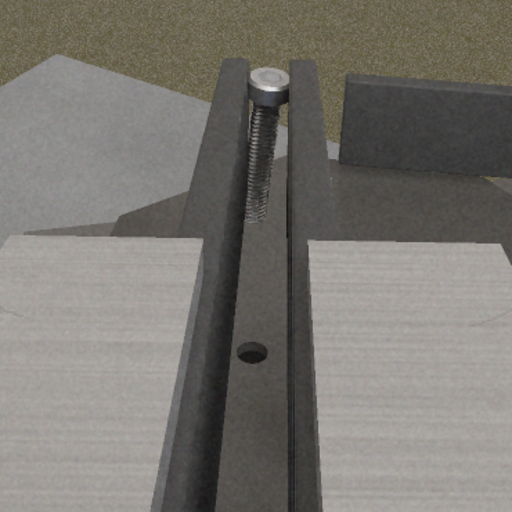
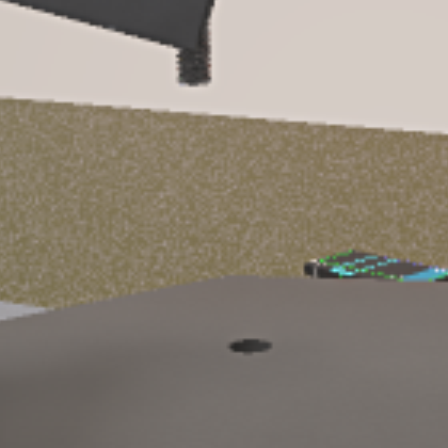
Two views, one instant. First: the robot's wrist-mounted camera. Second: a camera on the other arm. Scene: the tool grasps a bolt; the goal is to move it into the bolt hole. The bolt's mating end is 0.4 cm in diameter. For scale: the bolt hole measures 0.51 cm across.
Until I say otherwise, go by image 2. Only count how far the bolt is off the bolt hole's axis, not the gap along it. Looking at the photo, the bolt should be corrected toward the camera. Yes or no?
Yes
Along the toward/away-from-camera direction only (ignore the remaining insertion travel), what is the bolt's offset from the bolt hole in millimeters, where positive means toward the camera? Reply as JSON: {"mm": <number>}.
{"mm": -0.9}
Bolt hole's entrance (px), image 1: [252, 352]
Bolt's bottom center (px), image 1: [252, 216]
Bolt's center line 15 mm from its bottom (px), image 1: [263, 126]
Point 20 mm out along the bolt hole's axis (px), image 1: [255, 251]
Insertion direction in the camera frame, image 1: [-0.04, 0.89, 0.45]
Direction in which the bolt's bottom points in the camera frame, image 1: [-0.12, 0.88, 0.45]
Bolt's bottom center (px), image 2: [194, 82]
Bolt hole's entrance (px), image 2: [249, 346]
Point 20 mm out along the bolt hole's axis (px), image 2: [248, 176]
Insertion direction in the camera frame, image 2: [-0.01, 0.98, 0.18]
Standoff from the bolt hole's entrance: 30.7 mm
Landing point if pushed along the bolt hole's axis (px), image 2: [198, 345]
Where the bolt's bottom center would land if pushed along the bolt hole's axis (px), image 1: [246, 379]
